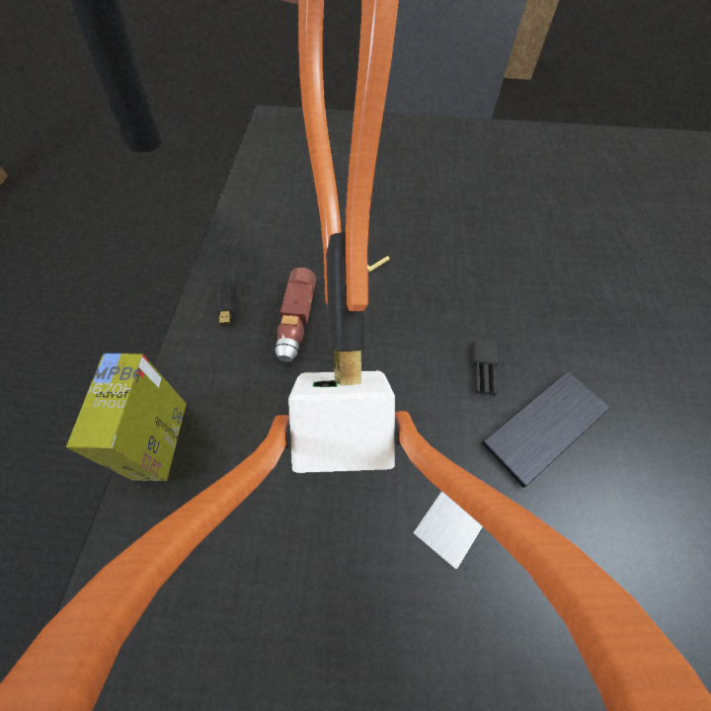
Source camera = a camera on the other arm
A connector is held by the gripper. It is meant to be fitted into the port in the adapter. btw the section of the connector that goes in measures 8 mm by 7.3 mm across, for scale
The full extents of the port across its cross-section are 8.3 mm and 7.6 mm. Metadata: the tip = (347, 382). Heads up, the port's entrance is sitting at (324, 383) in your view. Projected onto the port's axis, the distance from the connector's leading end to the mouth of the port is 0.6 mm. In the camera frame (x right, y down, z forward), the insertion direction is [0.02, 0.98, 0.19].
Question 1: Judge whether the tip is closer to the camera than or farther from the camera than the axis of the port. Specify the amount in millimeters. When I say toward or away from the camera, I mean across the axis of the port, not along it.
Closer, 1 mm
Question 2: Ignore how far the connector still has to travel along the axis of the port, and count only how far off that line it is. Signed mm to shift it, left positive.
8 mm
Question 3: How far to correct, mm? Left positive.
8 mm
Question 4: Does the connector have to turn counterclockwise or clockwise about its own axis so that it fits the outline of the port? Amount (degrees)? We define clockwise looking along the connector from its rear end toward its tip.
Clockwise, 20°
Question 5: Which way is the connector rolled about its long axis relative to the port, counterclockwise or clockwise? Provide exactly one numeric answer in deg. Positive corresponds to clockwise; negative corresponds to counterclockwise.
-20
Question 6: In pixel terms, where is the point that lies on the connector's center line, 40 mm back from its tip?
(344, 263)
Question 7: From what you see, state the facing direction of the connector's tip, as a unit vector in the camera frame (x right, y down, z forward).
[0.02, 0.98, 0.19]
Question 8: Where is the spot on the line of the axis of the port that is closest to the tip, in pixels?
(324, 382)
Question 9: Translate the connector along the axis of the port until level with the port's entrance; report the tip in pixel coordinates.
(347, 384)
